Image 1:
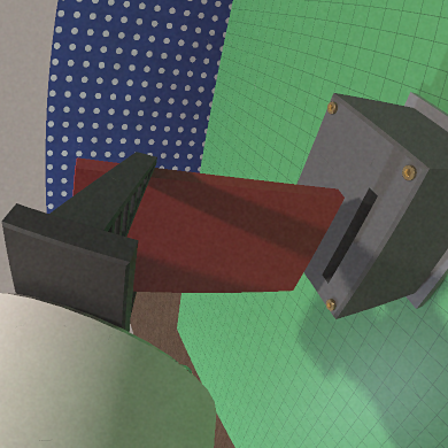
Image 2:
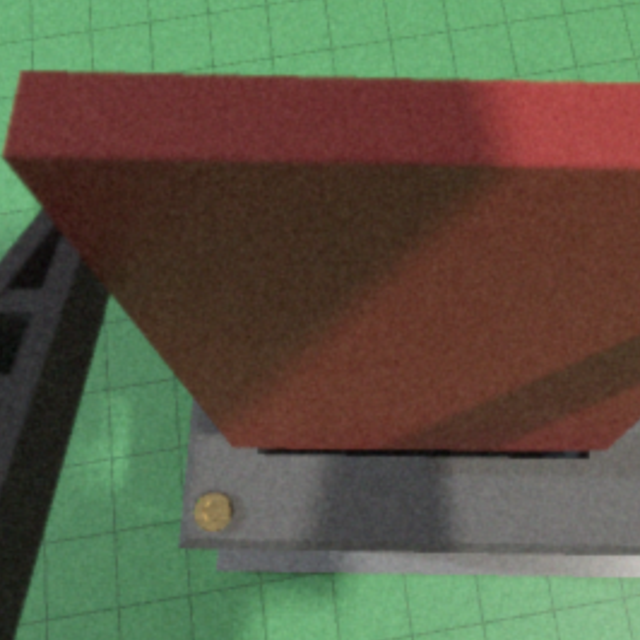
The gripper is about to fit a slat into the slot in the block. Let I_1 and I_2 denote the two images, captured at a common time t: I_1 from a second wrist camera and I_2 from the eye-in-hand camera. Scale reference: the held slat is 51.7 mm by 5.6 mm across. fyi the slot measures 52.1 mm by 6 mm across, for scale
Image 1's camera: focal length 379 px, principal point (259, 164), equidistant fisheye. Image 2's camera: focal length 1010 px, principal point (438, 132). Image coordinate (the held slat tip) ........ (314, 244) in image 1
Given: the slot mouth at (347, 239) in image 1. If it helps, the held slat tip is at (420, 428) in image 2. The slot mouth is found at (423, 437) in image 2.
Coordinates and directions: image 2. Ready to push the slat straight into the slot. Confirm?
No. Swing the slat's back end 3 degrees to the left and 7 degrees toward the bottom of the picture, pivoting on its tip. Then guide it straight in.
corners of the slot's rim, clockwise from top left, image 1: (369, 187), (377, 196), (328, 283), (321, 274)
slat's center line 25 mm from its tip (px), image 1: (260, 242)
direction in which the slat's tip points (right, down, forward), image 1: [0.89, 0.12, 0.43]
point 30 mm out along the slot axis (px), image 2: (419, 423)
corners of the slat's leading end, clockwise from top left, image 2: (236, 406), (602, 410), (605, 451), (233, 448)
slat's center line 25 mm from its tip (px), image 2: (426, 388)
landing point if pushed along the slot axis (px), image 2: (423, 436)
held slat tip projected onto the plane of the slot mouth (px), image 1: (347, 239)
